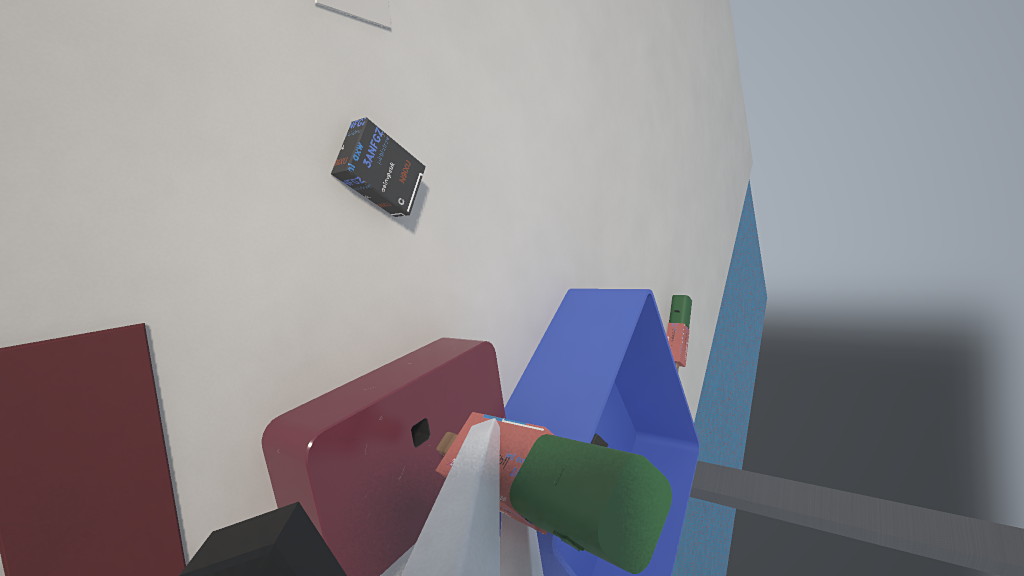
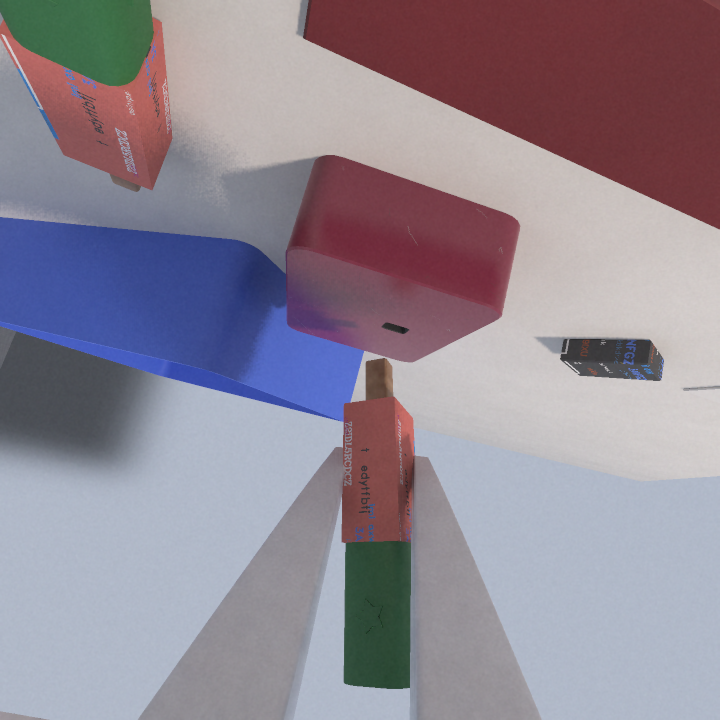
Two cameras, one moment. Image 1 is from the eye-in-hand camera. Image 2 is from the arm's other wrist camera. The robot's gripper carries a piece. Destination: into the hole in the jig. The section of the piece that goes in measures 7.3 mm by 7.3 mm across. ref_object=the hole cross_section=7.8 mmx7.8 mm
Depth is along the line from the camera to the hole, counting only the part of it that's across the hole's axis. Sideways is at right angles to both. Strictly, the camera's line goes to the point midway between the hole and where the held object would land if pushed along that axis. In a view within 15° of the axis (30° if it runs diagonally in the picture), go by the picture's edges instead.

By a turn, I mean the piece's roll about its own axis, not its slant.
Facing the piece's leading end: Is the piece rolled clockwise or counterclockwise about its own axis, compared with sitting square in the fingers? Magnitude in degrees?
clockwise, 20 degrees
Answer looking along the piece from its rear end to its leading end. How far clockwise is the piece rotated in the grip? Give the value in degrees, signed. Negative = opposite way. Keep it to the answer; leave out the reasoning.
-20
